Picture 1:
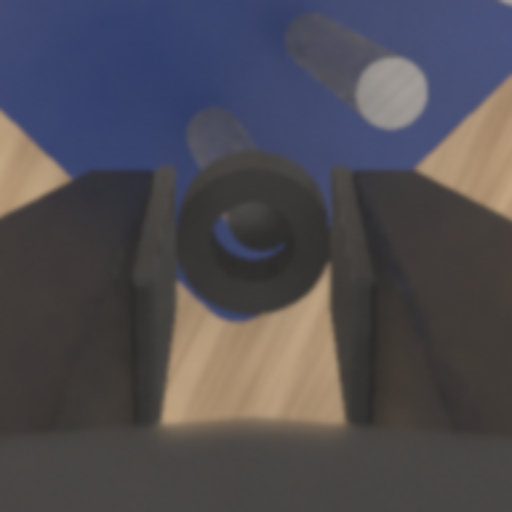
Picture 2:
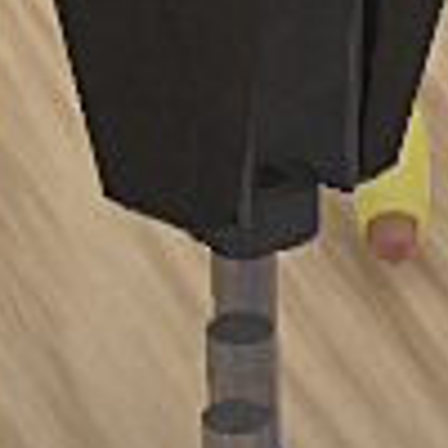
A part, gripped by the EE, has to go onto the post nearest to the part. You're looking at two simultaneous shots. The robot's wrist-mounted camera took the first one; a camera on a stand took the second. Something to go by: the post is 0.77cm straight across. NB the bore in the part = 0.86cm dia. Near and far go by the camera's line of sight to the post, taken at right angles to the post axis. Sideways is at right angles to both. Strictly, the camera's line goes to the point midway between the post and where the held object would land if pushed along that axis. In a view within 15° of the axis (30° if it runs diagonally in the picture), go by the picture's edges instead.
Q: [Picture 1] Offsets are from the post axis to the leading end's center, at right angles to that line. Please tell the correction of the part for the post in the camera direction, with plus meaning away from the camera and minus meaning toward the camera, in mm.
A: +1 mm
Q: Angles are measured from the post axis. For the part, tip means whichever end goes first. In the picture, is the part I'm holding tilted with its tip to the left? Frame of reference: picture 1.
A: No
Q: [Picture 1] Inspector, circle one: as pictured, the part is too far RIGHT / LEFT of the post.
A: Left
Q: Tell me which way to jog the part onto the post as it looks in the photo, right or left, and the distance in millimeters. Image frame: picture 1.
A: Right, 1 millimeter
